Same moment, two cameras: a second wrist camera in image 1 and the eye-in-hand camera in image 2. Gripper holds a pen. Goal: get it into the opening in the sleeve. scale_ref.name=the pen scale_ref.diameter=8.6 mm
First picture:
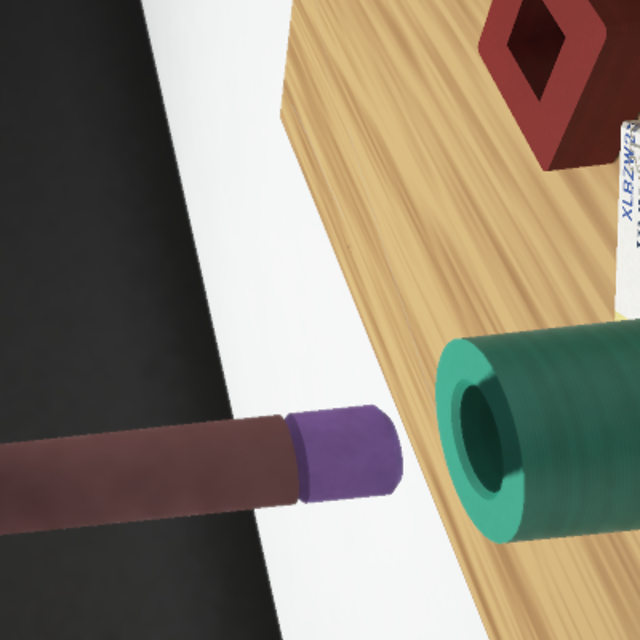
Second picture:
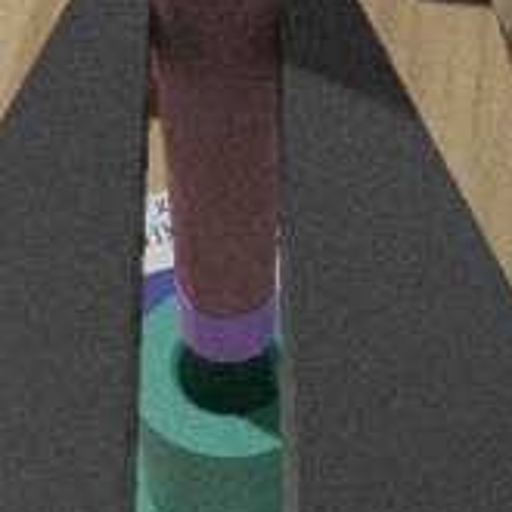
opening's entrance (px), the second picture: (231, 366)
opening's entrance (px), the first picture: (475, 438)

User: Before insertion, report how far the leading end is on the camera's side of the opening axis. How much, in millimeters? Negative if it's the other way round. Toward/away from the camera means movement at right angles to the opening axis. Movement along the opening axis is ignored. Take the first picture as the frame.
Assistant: 0
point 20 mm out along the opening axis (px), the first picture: (265, 461)
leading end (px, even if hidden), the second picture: (228, 326)
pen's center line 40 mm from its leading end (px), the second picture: (216, 56)
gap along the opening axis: 8 mm
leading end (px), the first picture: (390, 448)
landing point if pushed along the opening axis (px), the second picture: (230, 366)
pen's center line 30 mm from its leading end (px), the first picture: (79, 480)
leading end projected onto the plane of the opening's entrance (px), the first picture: (475, 439)
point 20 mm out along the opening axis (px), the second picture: (226, 259)

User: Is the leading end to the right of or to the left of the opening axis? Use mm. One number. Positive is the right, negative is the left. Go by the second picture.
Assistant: 0
